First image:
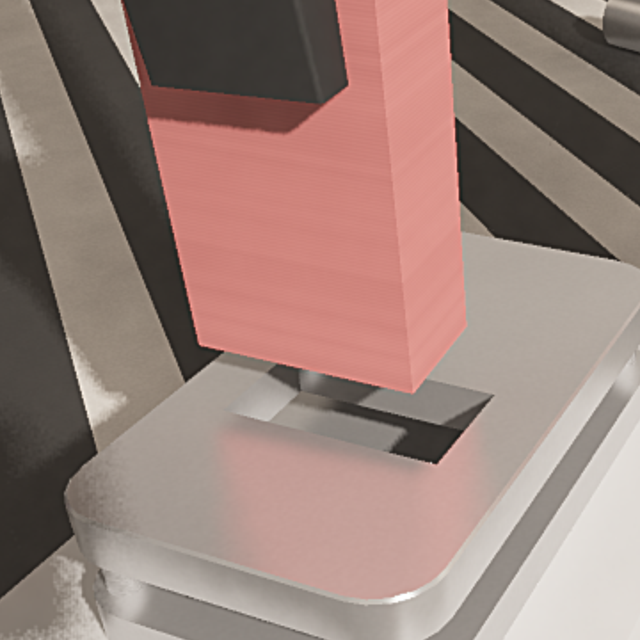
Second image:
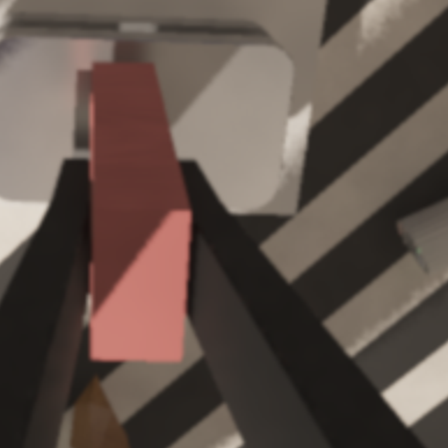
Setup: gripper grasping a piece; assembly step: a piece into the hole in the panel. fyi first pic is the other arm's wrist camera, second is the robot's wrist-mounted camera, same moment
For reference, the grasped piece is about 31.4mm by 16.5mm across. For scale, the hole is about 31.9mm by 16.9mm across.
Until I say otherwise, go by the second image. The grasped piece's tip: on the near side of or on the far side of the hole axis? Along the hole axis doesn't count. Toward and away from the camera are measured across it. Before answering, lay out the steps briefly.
The second image: tip at (121, 116), hole at (104, 123)
The first image: tip at (334, 335), hole at (360, 402)
Let g be the gap along the axis, d the offset away from the second image's camera, and s the offset to the right in the second image
s ≈ 5.0 mm
In the second image it looks -1.1 mm out along the axis: 0.43 g + 0.9 d - 0.03 s = -1.1
In the first image it looks 9.4 mm out along the axis: 0.83 g - 0.2 d + 0.52 s = 9.4
Solving: g = 7.1 mm, d = -4.5 mm
So: Near side

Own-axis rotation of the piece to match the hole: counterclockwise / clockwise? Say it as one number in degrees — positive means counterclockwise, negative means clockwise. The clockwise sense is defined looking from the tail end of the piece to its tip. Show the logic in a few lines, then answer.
Across its tip, its midline runs from (90, 116) to (151, 117)
Matched to the hole, that would run from (90, 115) to (151, 118)
So it's rolled about 2° counterclockwise
So: -2

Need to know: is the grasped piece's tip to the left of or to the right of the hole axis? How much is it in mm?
5.0 mm right

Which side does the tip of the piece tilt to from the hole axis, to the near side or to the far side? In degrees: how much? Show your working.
Tip at (121, 116)
50 mm back along its center line: (132, 225)
If it were straight, that would be at (143, 220)
The difference has a component of 2.8 px to the far side
At about 4.35 px/mm, that's 2.8 / 4.35 = 0.6 mm
Its tail end leans asin(0.6 / 50) = 1° that way, so its tip points to the near side
So: 1° to the near side

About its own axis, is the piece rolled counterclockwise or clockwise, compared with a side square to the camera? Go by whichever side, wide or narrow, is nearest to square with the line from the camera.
Clockwise
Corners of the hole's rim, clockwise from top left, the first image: (223, 410), (294, 348), (494, 394), (436, 464)
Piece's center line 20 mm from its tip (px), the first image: (315, 201)
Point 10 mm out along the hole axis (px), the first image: (352, 338)
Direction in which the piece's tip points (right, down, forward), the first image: [-0.01, 0.80, 0.60]
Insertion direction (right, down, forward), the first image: [-0.01, 0.83, 0.56]
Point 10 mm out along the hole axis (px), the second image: (106, 139)
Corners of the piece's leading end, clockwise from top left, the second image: (91, 61), (154, 62), (149, 169), (89, 167)
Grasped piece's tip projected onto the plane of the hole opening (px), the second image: (118, 105)
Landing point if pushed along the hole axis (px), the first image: (340, 379)

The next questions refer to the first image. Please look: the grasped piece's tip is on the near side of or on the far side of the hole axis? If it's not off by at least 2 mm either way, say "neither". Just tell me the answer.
Far side

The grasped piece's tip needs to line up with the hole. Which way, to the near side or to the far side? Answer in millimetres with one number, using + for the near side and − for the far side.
6.3
